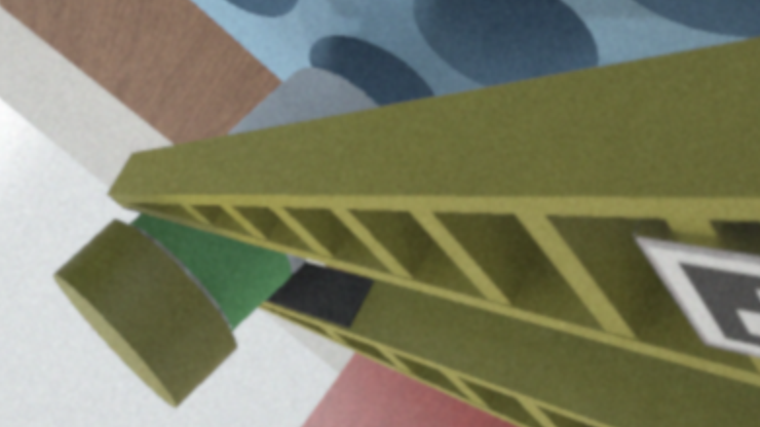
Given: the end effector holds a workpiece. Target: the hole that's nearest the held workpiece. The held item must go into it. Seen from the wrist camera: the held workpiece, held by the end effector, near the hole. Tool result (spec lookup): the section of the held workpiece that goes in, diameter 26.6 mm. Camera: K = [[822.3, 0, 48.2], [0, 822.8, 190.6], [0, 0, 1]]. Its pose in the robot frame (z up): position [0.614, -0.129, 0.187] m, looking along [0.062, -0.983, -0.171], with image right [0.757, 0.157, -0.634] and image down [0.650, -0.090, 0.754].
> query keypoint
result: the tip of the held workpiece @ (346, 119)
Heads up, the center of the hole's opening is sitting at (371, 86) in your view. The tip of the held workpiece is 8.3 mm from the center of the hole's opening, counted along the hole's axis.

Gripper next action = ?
Swing the workpiece's rear end 8.1° to the right, pivoting on its tip. Then guide it straight in.
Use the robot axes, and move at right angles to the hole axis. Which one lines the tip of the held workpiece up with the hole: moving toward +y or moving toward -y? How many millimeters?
0 mm
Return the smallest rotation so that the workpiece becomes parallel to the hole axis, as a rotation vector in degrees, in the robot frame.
[-1, 8, 0]
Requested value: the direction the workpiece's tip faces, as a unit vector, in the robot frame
[0.14, 0.03, -0.99]
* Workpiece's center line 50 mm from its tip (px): (157, 298)
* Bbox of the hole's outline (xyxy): [309, 35, 440, 134]
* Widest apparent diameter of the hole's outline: 148 px
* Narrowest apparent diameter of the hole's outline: 72 px
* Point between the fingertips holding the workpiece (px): (181, 226)
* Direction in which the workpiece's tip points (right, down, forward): [0.74, -0.66, 0.15]
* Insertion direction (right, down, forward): [0.63, -0.75, 0.17]
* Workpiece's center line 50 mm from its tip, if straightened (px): (187, 325)
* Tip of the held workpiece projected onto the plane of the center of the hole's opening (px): (371, 87)
